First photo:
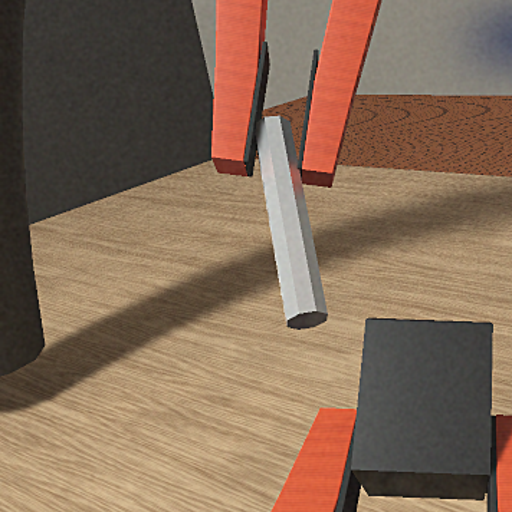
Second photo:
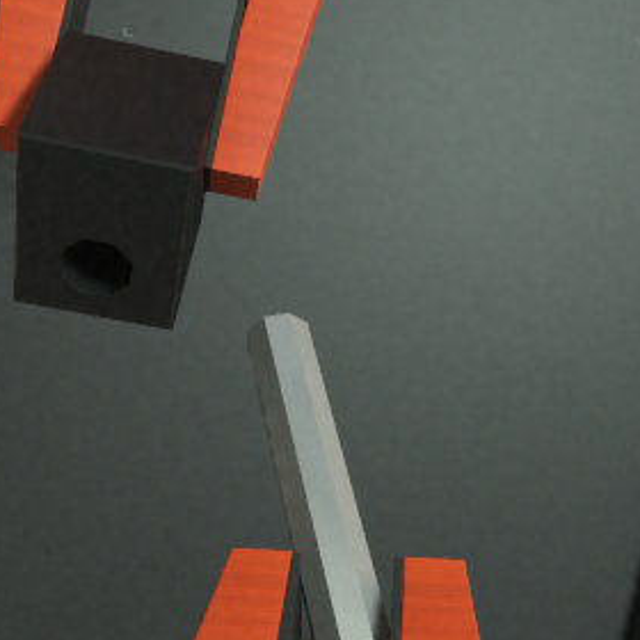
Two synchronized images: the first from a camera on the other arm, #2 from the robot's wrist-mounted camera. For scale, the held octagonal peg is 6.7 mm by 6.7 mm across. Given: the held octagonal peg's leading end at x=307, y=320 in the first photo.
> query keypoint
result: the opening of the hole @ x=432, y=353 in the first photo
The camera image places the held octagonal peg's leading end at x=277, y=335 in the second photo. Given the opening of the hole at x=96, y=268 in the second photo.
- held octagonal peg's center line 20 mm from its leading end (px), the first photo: x=288, y=218
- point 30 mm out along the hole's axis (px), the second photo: x=24, y=474
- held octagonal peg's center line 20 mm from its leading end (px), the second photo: x=312, y=480
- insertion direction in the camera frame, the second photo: [0.04, -0.66, 0.75]
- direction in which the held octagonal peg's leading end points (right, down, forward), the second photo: [-0.24, -0.70, 0.67]
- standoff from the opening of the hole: 5.0 mm
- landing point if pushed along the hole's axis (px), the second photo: x=282, y=306
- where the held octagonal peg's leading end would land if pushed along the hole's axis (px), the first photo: x=303, y=349

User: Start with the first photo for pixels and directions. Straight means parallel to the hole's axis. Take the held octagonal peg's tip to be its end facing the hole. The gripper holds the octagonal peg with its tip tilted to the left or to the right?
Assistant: The tip is tilted to the right.

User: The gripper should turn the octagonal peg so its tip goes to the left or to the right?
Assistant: So the tip goes to the left.

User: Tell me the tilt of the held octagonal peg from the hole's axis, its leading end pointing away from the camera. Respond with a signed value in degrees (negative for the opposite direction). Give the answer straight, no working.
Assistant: -3

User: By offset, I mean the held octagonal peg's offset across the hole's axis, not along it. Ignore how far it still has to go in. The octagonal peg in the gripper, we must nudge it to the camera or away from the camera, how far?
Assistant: To the camera, 3.0 mm.

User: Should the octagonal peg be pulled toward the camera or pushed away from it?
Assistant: pulled
